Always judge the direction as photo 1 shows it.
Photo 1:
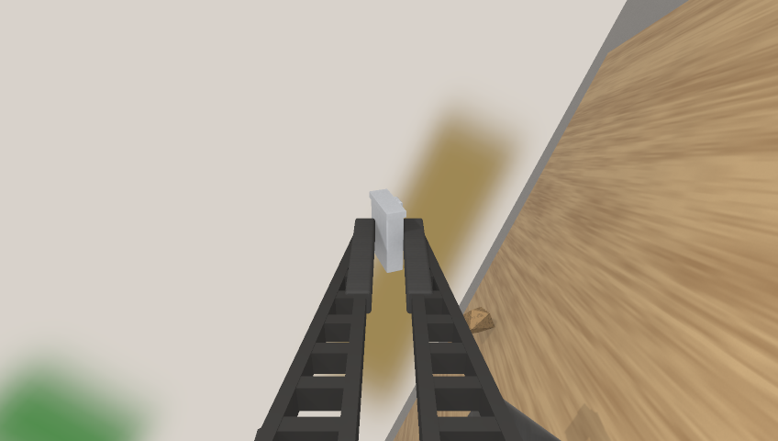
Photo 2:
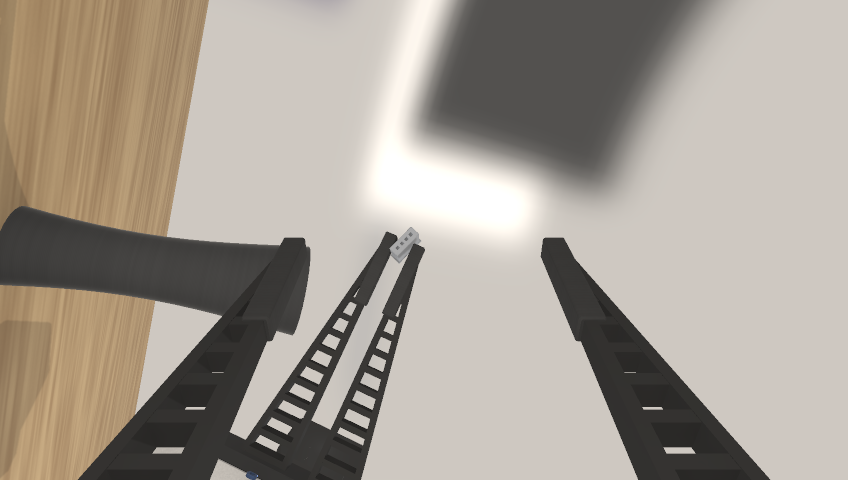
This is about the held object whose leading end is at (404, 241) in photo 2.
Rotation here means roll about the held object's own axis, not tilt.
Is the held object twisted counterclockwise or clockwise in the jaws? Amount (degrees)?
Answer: counterclockwise, 19.9°
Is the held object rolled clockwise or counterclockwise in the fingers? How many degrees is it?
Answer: counterclockwise, 19.9°
